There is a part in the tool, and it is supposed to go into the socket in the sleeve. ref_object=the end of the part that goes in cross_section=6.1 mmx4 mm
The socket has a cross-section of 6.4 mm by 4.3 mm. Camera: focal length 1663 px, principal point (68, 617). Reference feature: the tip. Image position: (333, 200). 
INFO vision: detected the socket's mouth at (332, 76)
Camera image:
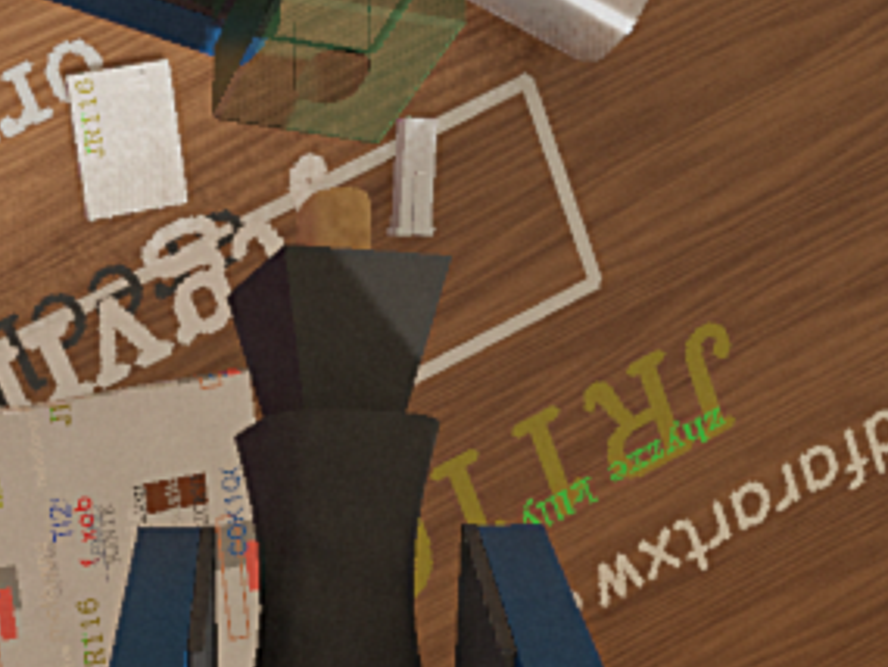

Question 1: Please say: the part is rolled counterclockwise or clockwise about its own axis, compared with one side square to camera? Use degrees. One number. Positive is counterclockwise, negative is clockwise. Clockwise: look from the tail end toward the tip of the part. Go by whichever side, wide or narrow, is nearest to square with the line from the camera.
-21
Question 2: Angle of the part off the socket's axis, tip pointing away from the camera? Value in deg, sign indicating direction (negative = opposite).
-11
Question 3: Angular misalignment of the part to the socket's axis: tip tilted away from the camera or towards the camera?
Towards
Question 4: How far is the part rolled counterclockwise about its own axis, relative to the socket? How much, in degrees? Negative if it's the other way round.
0
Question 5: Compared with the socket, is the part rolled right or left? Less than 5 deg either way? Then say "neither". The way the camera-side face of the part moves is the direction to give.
neither
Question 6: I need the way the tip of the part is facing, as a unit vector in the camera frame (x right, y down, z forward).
[0.01, -1.00, 0.08]
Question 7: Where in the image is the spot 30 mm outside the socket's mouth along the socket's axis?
(334, 501)
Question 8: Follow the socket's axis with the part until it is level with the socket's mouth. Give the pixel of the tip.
(332, 76)
